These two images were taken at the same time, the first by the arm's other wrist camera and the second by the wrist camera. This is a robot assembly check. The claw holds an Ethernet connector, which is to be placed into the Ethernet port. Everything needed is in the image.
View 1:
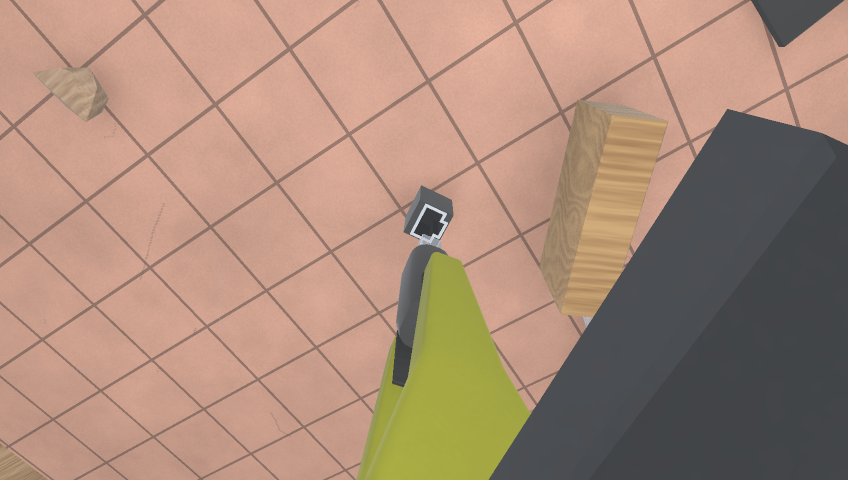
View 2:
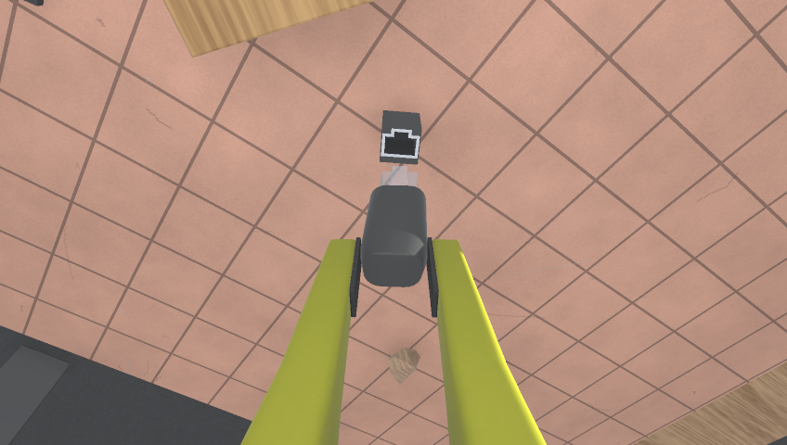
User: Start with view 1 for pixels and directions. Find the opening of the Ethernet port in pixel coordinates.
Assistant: (428, 223)
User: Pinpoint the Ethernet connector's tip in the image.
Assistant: (425, 251)
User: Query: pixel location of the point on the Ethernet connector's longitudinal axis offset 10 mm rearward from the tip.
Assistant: (425, 263)
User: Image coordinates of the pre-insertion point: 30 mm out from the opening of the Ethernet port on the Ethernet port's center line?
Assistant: (427, 256)
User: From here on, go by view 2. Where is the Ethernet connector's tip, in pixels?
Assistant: (399, 180)
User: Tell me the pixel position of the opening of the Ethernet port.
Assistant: (400, 146)
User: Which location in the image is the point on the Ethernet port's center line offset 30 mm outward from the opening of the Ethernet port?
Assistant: (401, 181)
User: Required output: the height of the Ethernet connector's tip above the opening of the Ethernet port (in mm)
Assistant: 27.3
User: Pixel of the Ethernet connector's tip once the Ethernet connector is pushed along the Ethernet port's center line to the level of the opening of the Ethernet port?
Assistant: (399, 148)
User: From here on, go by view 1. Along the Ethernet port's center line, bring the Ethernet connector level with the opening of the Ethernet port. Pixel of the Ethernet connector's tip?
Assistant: (426, 222)
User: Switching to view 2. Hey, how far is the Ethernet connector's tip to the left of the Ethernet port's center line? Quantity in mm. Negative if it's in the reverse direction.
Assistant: 0.4
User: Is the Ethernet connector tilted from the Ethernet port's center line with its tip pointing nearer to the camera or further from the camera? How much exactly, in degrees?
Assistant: 0°
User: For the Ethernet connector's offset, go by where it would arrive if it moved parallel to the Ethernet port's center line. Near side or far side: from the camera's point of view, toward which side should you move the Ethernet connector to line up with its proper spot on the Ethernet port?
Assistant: Near side
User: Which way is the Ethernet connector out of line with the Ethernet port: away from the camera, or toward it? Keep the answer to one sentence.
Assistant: It is out of line away from the camera.
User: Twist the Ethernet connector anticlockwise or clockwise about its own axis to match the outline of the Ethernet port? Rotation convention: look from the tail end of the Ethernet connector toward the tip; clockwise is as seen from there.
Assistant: Clockwise
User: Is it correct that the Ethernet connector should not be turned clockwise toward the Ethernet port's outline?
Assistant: No
